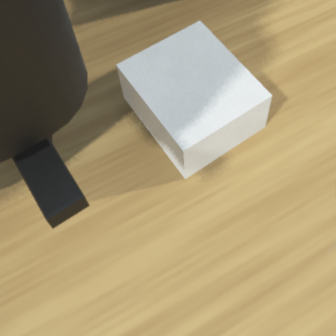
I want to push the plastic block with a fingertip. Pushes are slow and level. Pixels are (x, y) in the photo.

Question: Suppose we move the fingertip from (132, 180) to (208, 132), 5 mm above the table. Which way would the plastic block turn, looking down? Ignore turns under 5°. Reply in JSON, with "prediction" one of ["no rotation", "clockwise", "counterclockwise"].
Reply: {"prediction": "counterclockwise"}
